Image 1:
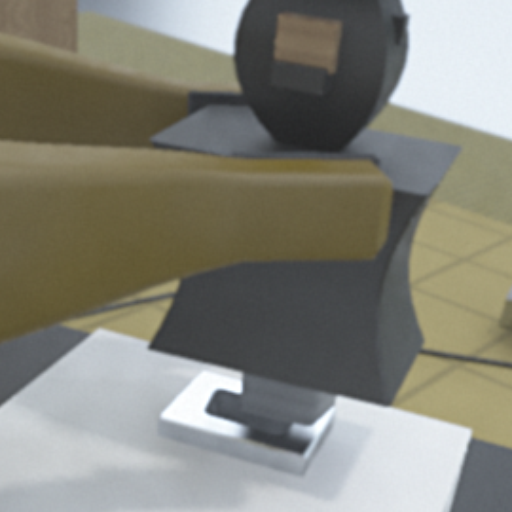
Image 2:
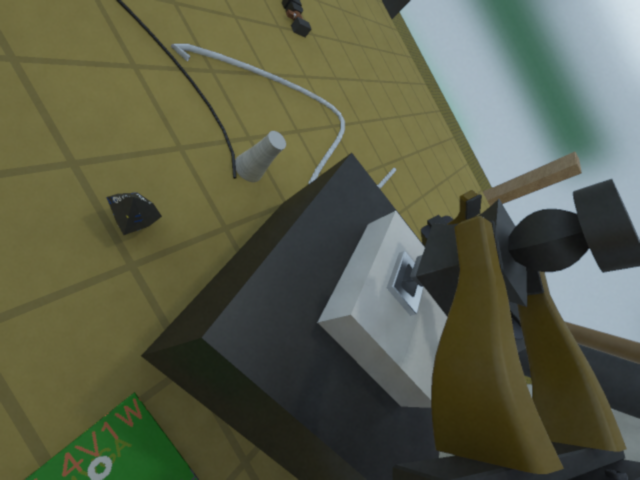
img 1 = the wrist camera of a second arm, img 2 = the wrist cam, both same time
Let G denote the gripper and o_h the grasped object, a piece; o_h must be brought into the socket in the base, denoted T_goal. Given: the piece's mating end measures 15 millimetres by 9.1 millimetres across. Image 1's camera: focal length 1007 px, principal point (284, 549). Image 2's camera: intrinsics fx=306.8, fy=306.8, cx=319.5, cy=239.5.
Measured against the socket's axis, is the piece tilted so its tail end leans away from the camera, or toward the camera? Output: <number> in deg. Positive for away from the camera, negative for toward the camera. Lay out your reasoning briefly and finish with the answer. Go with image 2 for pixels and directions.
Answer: Leading end at (418, 272)
50 mm back along its center line: (539, 241)
If it were straight, that would be at (537, 236)
The difference has a component of 0.4 px toward the camera
At about 0.59 px/mm, that's 0.4 / 0.59 = 0.7 mm
Its tail end leans asin(0.7 / 50) = 1° that way, so its leading end points away from the camera
Answer: -1
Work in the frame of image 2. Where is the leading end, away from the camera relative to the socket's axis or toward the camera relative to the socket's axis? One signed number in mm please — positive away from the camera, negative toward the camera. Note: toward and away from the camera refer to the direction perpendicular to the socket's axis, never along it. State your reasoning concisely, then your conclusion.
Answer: Image 2: leading end at (418, 272), socket at (410, 281)
Image 1: leading end at (284, 407), socket at (250, 411)
Let g be the gap along the axis, d the offset away from image 2's camera, and s the offset downward in image 2
s ≈ -2.9 mm
In image 2 it looks 4.7 mm out along the axis: 0.86 g + 0.51 d + 0.01 s = 4.7
In image 1 it looks 1.4 mm out along the axis: 0.88 g - 0.38 d - 0.29 s = 1.4
Solving: g = 2.7 mm, d = 4.7 mm
Answer: +4.7
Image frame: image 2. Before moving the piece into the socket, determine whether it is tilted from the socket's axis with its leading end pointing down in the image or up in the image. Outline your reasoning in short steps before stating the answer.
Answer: Leading end at (418, 272)
50 mm back along its center line: (539, 241)
If it were straight, that would be at (537, 236)
The difference has a component of 5.4 px down in the image
At about 2.82 px/mm, that's 5.4 / 2.82 = 1.9 mm
Its tail end leans asin(1.9 / 50) = 2° that way, so its leading end points up in the image
Answer: up
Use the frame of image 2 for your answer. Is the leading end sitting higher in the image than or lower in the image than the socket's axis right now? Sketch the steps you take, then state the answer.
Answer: Leading end at (418, 272), socket at (410, 281)
Gap along the axis ≈ 2.7 mm
Pushed straight in, it lands at (413, 273)
Its miss has a component of 6.2 px up in the image
Scale that way ≈ 2.15 px/mm
Offset = 6.2 / 2.15 = 2.9 mm
Answer: higher
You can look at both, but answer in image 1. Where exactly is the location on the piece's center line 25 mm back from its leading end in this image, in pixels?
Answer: (300, 256)
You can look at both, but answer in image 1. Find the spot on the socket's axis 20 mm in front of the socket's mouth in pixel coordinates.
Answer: (265, 295)
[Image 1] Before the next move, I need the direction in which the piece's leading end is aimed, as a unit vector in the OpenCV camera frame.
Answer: [-0.10, 0.79, 0.60]
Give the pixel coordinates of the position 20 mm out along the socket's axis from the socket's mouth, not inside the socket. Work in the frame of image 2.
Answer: (450, 269)
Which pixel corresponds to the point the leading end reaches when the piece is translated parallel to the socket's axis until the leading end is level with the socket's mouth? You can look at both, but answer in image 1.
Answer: (281, 421)
